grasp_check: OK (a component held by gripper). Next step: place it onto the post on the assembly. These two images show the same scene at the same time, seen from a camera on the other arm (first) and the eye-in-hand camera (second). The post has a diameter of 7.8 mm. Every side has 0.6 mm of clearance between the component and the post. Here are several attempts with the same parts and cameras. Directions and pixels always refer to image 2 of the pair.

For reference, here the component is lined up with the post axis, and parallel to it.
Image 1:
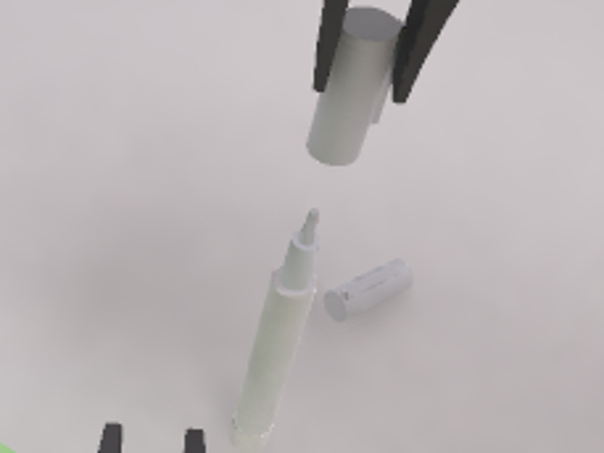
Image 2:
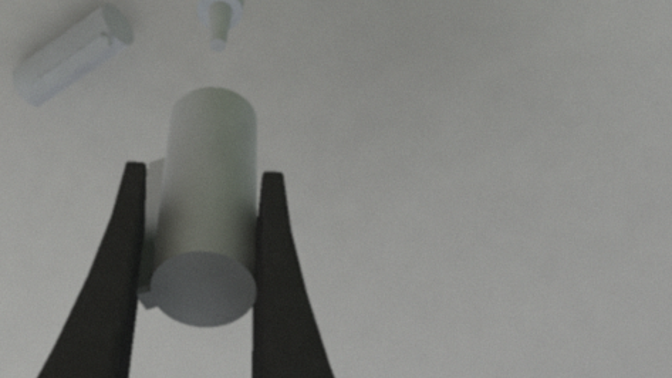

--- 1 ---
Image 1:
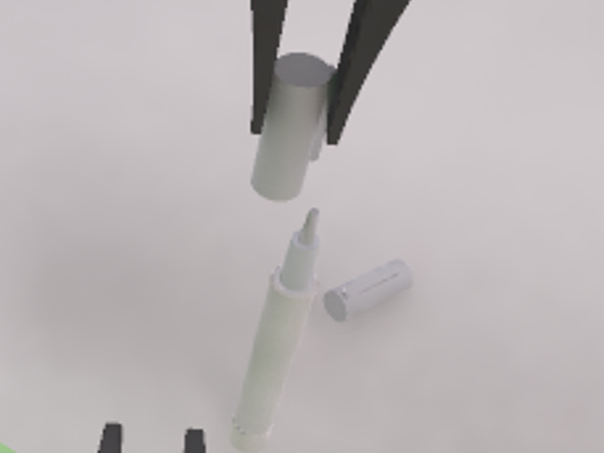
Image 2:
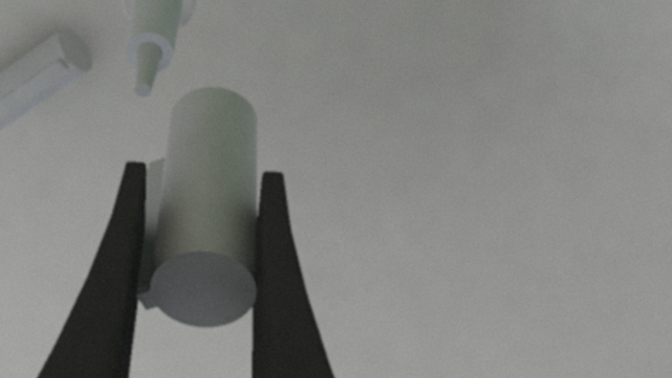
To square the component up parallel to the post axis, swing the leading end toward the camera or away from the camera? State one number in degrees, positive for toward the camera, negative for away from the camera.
0
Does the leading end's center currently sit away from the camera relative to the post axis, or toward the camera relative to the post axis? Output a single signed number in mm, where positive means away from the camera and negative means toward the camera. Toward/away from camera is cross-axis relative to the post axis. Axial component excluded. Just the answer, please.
-1
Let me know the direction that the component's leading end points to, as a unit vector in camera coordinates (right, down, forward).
[0.08, -0.56, 0.83]
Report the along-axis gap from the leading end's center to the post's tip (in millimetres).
7 mm

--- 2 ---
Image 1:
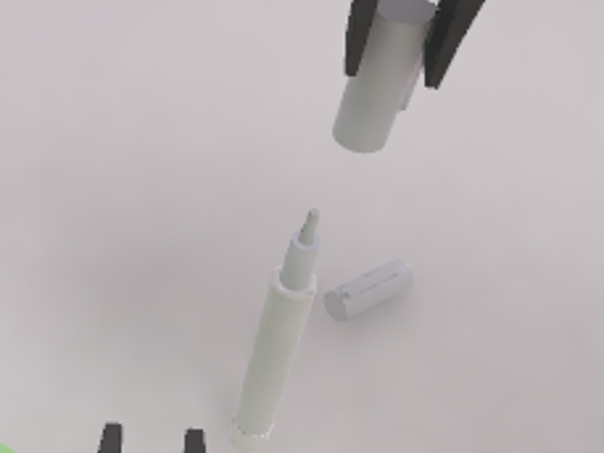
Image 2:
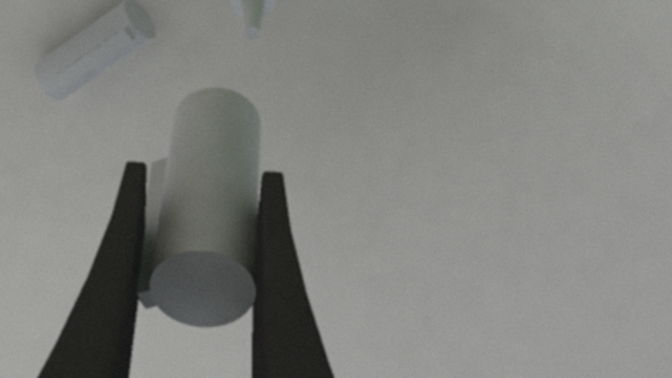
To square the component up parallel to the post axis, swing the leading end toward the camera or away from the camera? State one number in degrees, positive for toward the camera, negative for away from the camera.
0
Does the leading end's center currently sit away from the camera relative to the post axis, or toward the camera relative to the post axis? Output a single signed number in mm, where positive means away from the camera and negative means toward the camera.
0
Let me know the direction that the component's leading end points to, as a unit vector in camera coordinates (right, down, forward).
[0.10, -0.55, 0.83]
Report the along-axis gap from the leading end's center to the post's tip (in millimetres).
23 mm

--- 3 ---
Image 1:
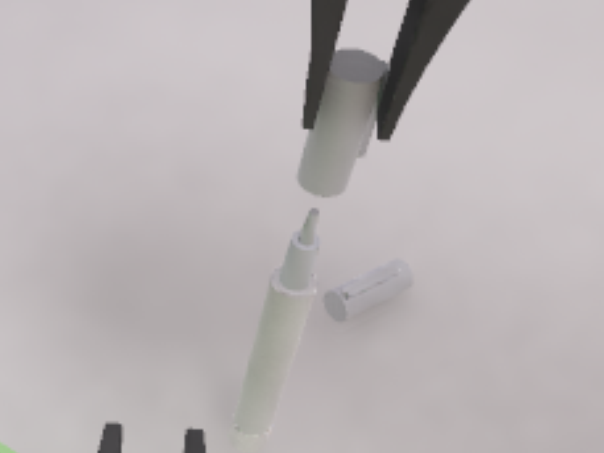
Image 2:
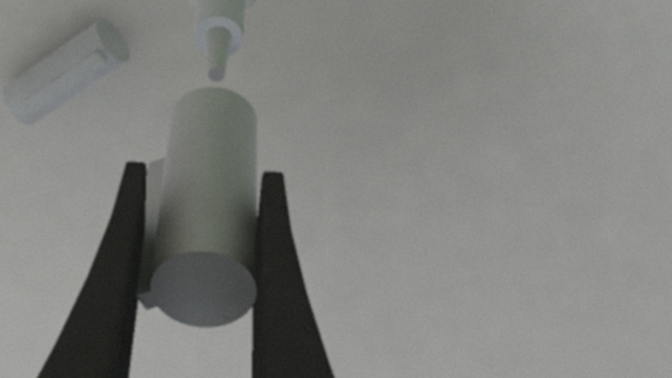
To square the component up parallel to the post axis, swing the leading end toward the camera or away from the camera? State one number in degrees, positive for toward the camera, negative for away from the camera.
0
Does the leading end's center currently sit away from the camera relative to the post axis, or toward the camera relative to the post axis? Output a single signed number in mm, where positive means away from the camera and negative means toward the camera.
2
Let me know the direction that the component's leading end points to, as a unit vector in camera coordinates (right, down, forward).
[0.08, -0.56, 0.83]
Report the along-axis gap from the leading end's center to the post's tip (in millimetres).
7 mm

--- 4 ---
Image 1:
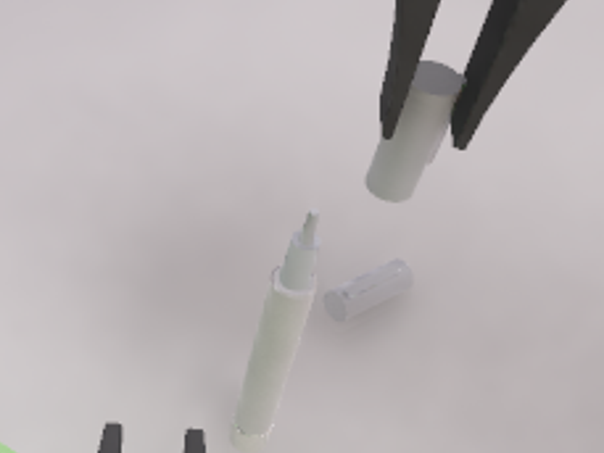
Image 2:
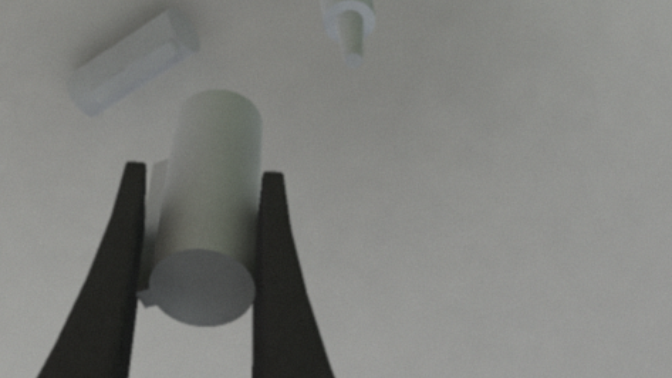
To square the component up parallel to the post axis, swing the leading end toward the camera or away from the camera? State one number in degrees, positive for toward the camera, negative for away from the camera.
1
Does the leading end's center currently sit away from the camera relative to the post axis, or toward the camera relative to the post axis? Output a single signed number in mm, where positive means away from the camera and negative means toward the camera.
8
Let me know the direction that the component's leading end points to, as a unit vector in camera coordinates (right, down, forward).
[0.11, -0.54, 0.83]
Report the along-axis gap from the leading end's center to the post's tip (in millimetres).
3 mm

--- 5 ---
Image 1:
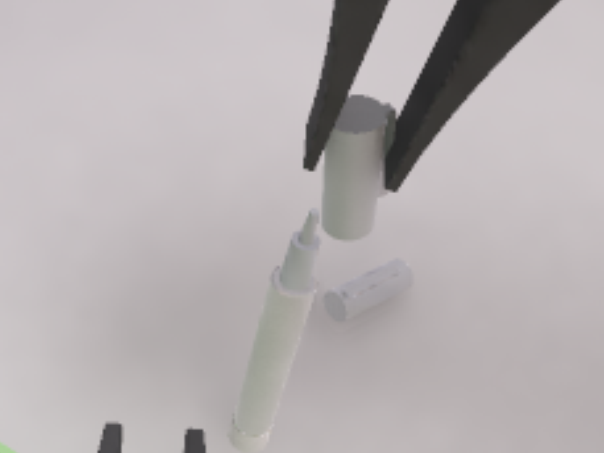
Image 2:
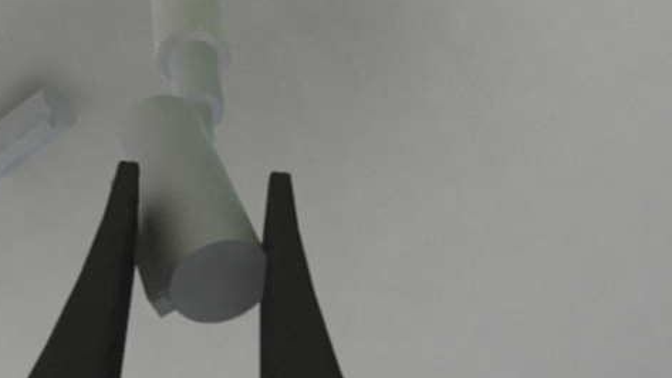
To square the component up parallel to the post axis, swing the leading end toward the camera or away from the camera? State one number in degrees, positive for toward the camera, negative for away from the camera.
1
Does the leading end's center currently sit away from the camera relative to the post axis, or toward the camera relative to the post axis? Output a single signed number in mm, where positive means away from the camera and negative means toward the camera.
-7
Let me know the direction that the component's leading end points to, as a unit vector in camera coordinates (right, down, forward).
[-0.22, -0.49, 0.85]
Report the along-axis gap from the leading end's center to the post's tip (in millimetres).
4 mm
